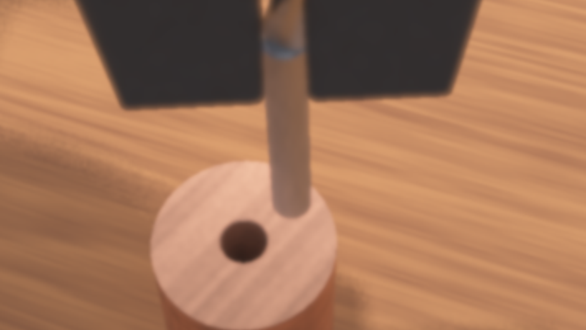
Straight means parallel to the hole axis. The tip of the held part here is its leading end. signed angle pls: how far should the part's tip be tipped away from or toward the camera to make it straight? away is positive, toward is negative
+2°

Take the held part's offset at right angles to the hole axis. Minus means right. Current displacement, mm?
-4.6 mm

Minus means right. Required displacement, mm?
4.6 mm
